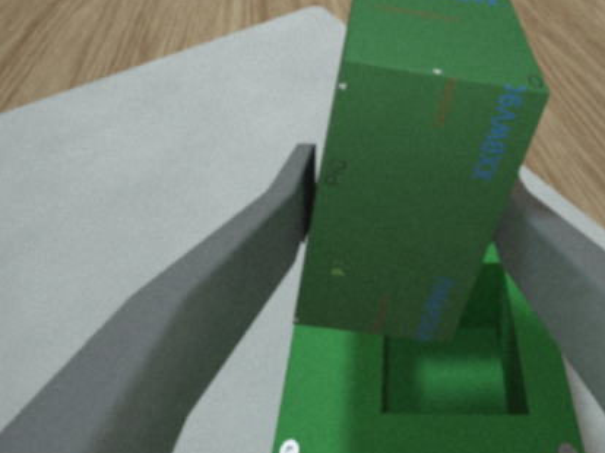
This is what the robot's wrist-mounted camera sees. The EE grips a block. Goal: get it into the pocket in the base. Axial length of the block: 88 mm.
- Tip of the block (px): [374, 256]
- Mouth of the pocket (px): [449, 329]
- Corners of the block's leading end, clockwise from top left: [315, 187], [437, 204], [449, 344], [292, 325]
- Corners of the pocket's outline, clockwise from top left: [386, 262], [503, 262], [529, 415], [380, 413]
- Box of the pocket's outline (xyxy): [380, 262, 529, 415]
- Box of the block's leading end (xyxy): [292, 187, 449, 344]
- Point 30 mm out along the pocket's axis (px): [451, 276]
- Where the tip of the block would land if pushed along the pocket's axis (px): [379, 321]
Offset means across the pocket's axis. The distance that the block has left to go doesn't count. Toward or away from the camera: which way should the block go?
Toward the camera
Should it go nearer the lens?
Yes
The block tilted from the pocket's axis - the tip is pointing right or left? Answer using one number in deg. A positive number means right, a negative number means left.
-13
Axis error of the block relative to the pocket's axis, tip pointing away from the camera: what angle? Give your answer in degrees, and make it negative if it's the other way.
-4
